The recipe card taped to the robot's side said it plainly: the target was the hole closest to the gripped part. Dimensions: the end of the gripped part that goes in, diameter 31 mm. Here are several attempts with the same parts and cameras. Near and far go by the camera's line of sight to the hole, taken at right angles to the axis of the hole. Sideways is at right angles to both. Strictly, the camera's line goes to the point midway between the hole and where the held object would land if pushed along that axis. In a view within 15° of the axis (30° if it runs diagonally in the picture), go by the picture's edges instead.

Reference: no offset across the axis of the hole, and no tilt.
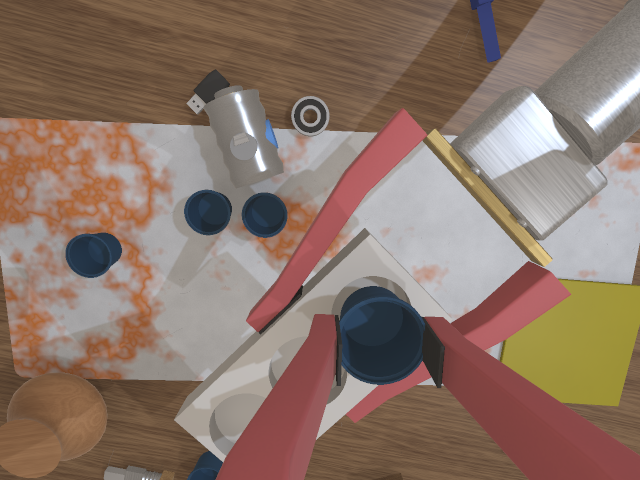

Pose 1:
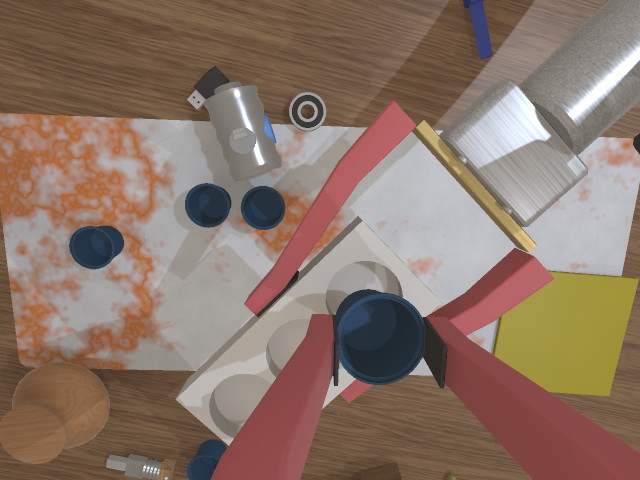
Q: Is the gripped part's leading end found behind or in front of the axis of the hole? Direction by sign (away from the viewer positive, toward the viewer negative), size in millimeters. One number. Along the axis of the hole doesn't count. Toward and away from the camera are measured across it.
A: 6.5
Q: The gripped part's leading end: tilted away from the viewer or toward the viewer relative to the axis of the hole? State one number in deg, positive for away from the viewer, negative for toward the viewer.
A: 4
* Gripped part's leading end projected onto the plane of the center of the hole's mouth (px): (363, 311)
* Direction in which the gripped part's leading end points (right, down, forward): [-0.11, -0.08, 0.99]
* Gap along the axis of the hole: 12.9 mm

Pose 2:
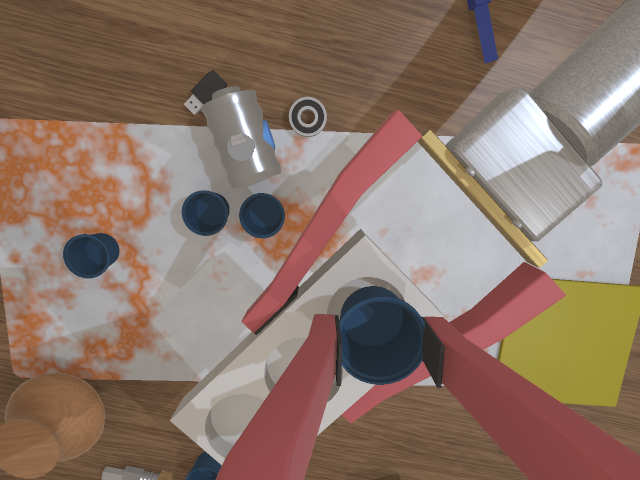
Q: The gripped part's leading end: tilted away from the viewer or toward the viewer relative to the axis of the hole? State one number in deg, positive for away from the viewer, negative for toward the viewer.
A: 0
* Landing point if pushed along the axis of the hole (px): (371, 315)
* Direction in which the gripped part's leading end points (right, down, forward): [0.00, -0.18, 0.98]
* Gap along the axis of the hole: 2.5 mm

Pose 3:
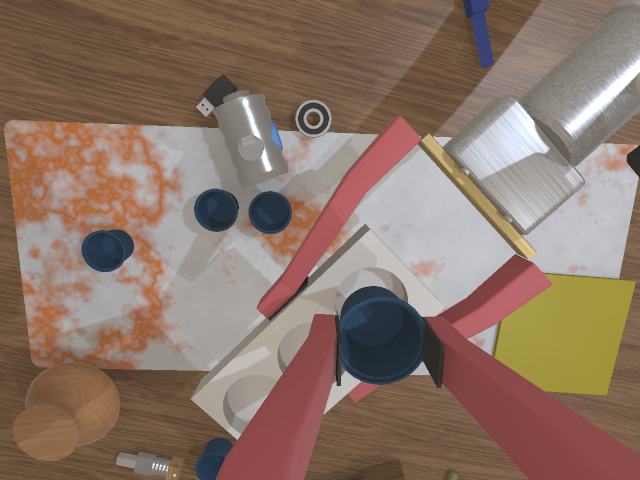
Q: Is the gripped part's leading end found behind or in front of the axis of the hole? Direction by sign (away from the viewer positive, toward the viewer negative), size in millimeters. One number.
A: -1.5
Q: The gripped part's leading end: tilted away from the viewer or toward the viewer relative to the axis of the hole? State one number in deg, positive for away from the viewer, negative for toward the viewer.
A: 0
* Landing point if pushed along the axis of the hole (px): (367, 301)
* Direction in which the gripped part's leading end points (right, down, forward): [0.00, -0.18, 0.98]
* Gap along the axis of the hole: 21.6 mm

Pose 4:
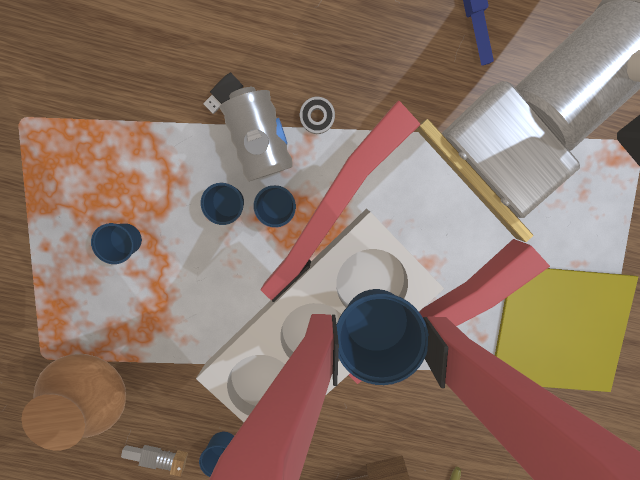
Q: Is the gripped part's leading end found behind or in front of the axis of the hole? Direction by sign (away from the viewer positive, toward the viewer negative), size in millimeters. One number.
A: 8.8
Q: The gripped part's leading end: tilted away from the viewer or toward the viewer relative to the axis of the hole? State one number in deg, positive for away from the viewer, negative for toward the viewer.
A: 5
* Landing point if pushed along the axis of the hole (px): (369, 301)
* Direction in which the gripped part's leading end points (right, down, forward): [0.06, -0.09, 0.99]
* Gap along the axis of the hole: 28.8 mm

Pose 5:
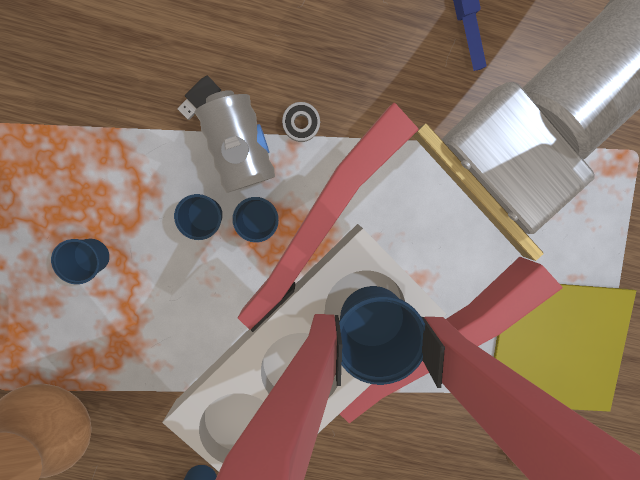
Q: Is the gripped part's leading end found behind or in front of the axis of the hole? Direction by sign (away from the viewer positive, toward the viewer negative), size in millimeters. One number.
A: 4.1
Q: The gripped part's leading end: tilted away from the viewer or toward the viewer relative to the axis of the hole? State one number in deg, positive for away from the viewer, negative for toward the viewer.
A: -2
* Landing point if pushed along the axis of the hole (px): (372, 316)
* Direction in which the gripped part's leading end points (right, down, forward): [0.00, -0.18, 0.98]
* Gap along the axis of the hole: 0.9 mm

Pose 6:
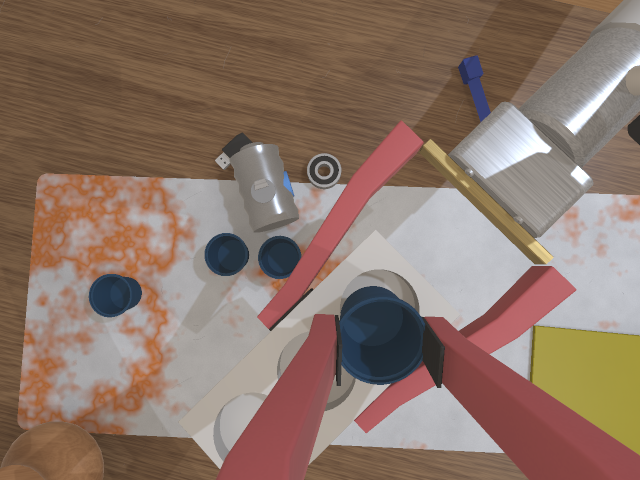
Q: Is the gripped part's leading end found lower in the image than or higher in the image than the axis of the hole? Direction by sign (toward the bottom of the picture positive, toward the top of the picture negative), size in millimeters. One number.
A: 3.2
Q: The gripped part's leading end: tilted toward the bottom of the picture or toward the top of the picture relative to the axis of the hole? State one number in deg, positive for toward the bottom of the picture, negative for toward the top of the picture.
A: -15
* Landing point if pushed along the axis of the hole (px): (371, 315)
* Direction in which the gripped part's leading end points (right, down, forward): [0.00, -0.18, 0.98]
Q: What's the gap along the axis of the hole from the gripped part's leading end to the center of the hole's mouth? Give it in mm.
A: Hard to tell when looking along the axis: probably 0 to 18 mm. A look from the side would help.

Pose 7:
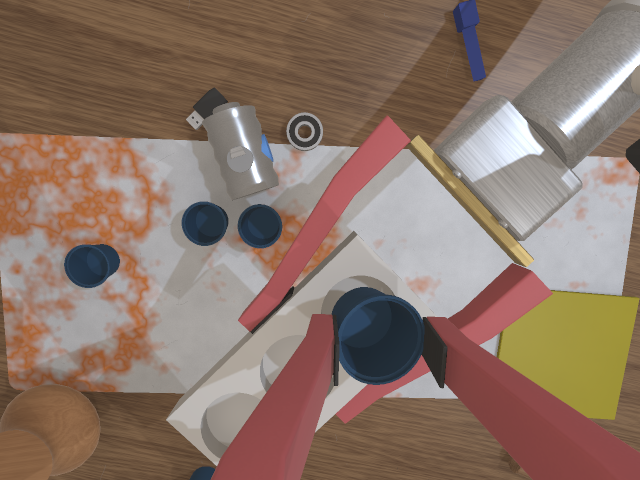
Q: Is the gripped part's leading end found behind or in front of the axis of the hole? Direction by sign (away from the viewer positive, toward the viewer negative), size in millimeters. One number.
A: -0.5
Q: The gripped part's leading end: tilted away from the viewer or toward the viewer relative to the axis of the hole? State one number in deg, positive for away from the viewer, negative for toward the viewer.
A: -5
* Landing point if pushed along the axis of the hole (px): (360, 313)
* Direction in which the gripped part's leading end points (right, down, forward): [-0.19, -0.15, 0.97]
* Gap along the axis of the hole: 8.3 mm
